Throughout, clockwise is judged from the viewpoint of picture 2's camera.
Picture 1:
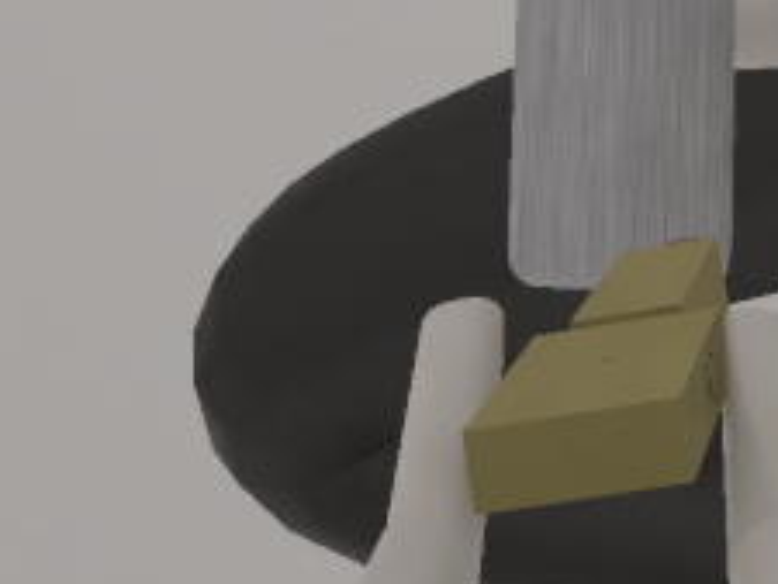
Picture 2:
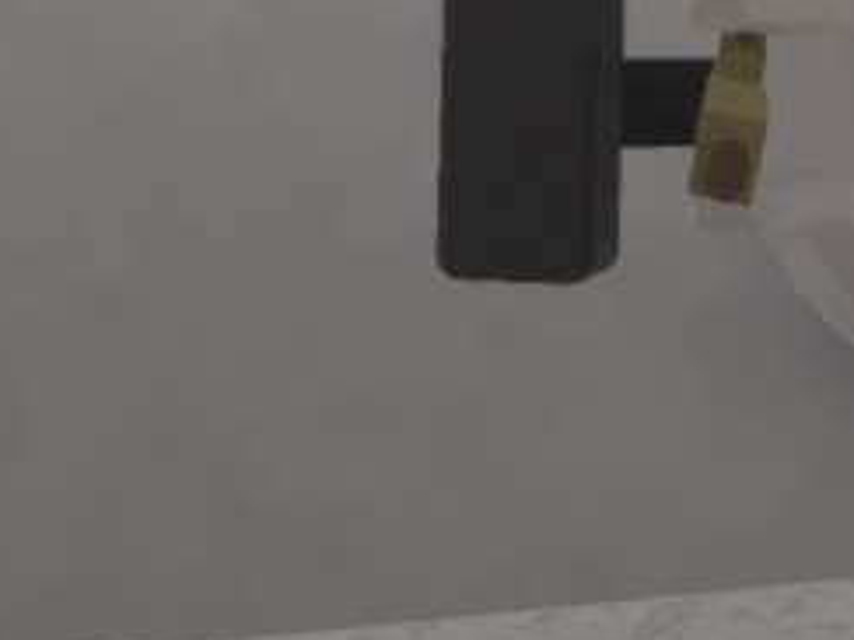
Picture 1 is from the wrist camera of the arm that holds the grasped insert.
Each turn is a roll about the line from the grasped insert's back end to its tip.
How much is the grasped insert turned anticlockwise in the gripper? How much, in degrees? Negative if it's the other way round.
-12
